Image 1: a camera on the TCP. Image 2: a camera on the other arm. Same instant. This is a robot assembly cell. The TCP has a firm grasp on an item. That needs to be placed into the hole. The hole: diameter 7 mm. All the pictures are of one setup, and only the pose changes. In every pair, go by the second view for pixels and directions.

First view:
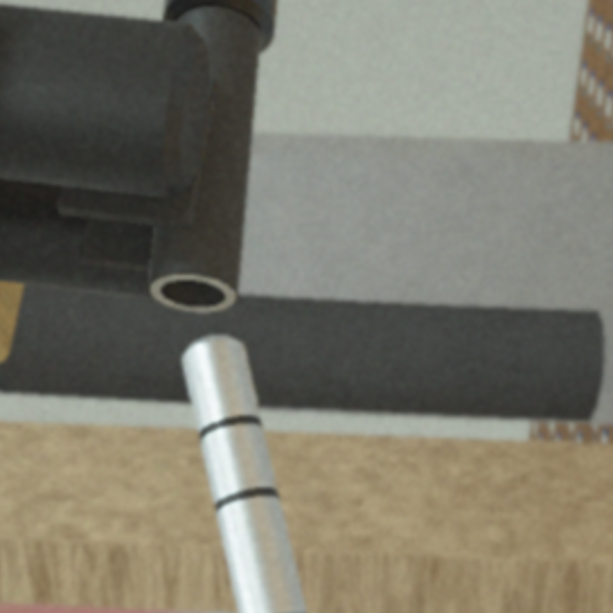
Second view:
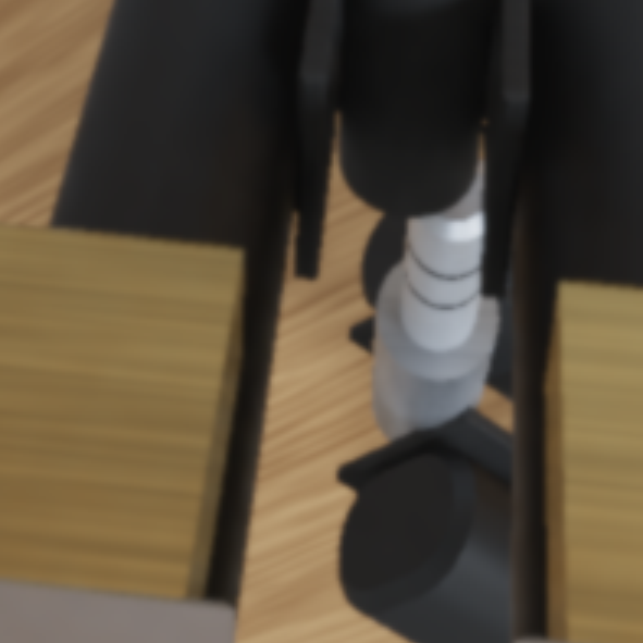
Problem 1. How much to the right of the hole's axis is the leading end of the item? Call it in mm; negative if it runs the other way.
4

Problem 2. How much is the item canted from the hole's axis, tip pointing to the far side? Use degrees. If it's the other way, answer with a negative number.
-17.0
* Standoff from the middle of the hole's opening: 7 mm

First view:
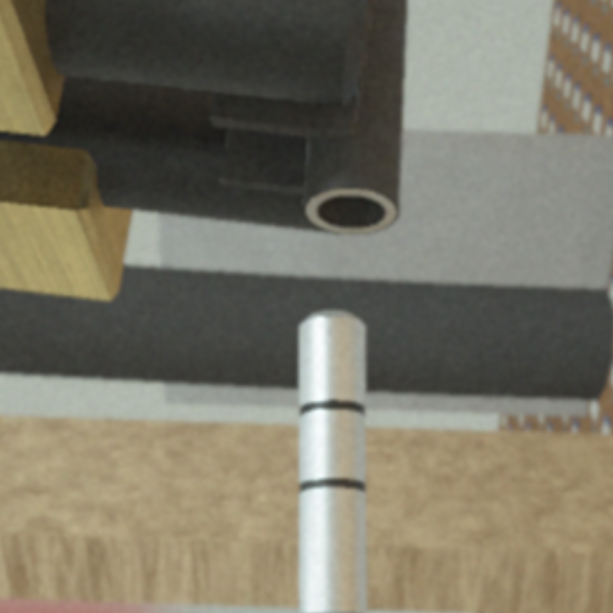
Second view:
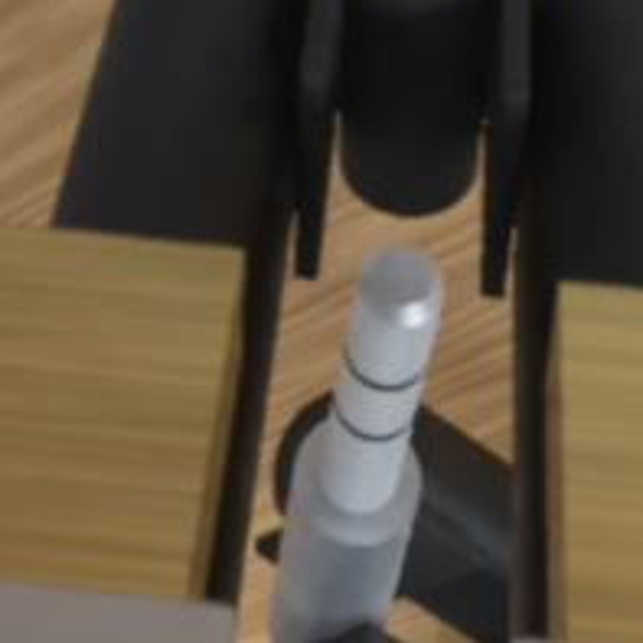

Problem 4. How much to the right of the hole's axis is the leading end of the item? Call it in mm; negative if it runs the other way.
0

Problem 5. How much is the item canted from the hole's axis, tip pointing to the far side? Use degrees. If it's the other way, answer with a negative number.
-3.0
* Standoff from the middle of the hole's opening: 12 mm

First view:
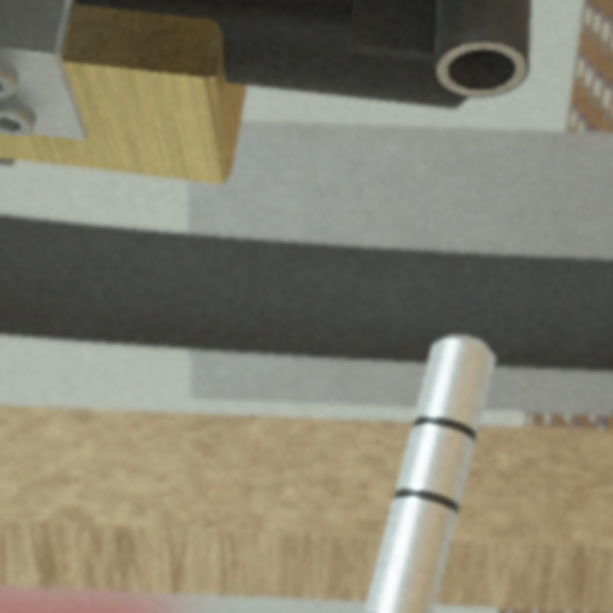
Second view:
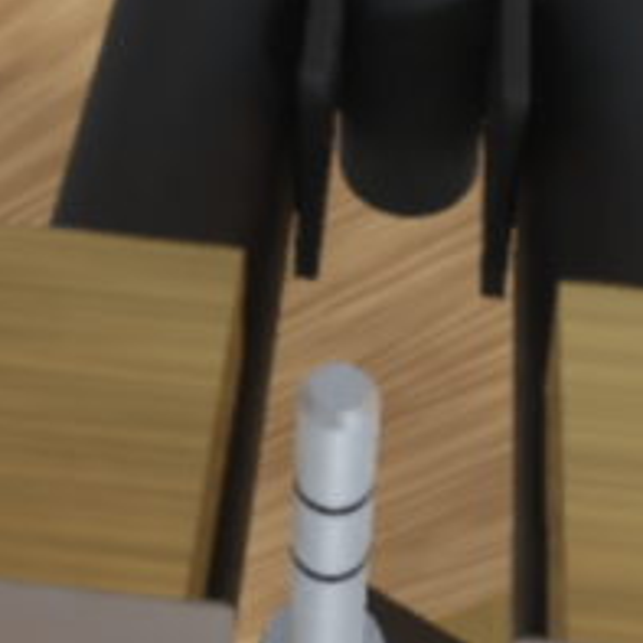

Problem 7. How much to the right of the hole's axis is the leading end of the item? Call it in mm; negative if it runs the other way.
-4

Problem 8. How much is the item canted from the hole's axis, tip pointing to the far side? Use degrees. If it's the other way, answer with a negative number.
10.8
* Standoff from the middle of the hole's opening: 28 mm
